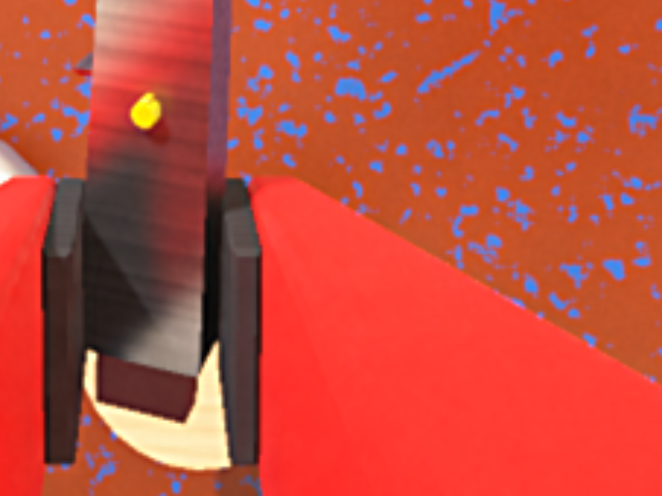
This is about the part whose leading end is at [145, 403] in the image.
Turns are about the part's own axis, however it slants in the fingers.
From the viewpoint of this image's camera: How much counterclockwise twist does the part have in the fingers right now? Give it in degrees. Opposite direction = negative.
-18
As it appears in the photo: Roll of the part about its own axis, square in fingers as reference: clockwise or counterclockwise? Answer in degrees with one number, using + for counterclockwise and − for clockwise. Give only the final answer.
-18
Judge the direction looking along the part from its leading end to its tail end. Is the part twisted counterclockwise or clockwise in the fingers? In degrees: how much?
Counterclockwise, 18°
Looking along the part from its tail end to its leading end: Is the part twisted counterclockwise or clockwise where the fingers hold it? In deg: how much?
Clockwise, 18°
